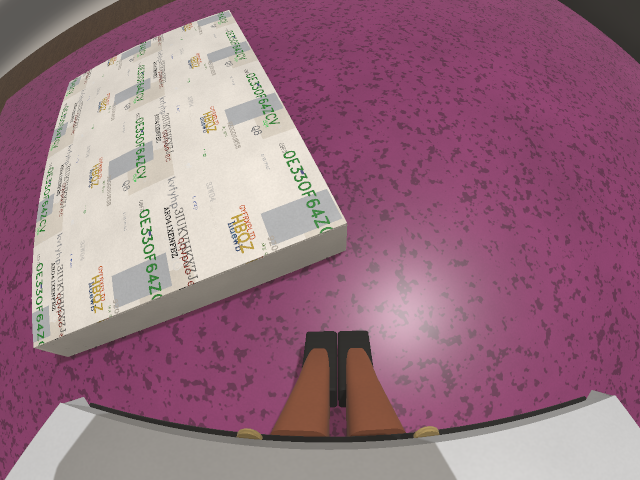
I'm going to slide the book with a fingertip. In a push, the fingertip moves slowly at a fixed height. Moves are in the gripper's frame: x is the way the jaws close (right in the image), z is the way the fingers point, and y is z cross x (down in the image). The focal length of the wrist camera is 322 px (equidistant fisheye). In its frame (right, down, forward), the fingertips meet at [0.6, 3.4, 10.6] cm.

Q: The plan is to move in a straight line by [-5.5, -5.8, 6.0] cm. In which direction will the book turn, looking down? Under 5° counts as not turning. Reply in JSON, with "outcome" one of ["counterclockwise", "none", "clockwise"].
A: {"outcome": "counterclockwise"}
